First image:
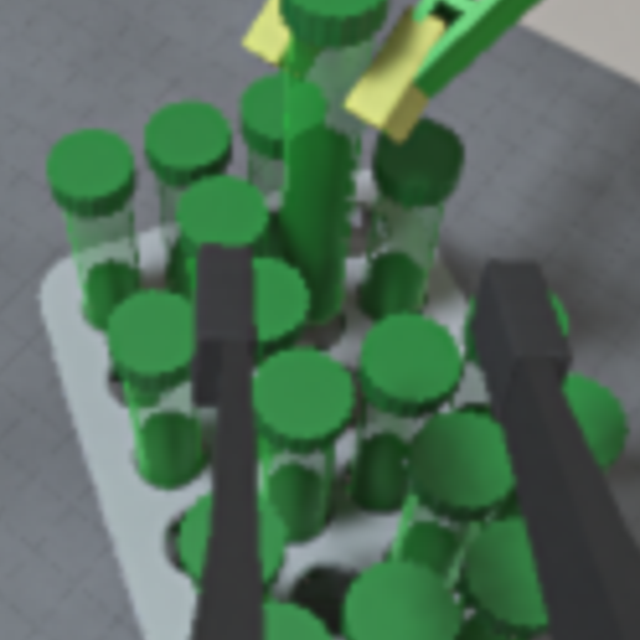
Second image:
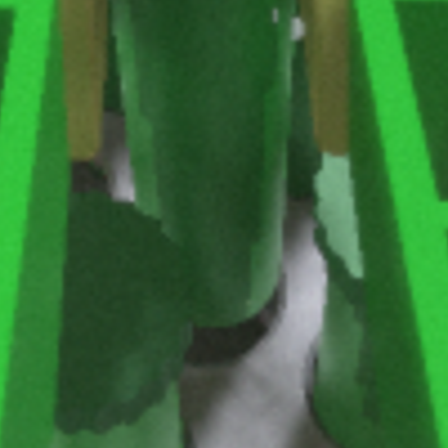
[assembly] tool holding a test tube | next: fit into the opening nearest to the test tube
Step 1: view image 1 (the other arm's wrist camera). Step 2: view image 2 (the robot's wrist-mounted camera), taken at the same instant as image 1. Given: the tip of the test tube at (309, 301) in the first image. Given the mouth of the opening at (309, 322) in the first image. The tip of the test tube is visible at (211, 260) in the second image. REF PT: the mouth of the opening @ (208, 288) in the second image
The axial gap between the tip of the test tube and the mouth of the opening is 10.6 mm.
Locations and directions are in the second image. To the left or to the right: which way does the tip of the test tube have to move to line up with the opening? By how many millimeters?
left, 1 mm
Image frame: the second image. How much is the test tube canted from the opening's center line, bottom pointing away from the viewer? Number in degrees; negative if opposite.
0
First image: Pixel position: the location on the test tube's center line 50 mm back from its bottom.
(318, 187)
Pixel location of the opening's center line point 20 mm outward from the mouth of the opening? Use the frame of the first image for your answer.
(313, 283)
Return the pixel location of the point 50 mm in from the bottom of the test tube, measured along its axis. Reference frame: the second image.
(206, 94)
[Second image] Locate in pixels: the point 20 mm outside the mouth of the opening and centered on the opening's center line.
(205, 233)
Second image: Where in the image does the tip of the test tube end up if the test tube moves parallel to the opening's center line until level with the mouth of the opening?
(212, 288)
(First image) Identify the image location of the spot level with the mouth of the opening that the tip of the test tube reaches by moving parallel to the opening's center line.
(308, 321)
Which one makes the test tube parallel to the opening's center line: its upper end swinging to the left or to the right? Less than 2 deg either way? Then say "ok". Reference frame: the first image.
ok
